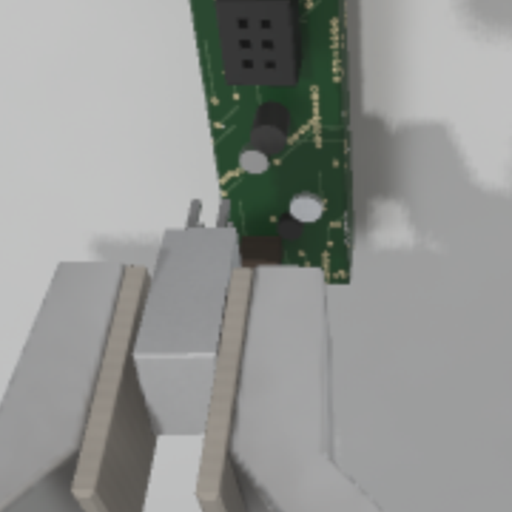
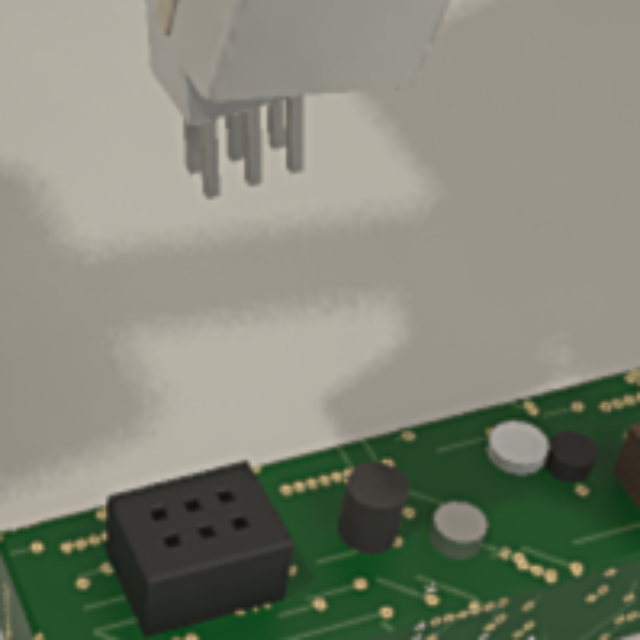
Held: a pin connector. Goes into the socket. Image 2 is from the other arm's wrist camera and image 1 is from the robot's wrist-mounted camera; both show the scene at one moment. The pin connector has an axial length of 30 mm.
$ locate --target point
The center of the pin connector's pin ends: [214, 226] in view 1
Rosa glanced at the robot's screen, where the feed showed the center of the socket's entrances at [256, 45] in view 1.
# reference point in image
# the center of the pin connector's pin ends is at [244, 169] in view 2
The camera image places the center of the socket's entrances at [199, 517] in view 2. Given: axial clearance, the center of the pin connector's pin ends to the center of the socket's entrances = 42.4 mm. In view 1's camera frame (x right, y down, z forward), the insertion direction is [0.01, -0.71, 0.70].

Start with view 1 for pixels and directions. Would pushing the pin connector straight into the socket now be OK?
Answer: No. Tilt the pin connector's back end 2° to the left and 6° away from the viewer, pivoting on its tip. Shift the pin connector 0.5 mm to the left and 0.7 mm toward the viewer. Then slide it straight in.
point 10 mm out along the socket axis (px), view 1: [247, 80]
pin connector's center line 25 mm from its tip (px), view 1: [189, 364]
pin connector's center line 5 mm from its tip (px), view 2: [242, 116]
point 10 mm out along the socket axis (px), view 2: [207, 448]
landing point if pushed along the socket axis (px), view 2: [206, 512]
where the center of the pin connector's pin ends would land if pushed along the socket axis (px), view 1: [259, 50]
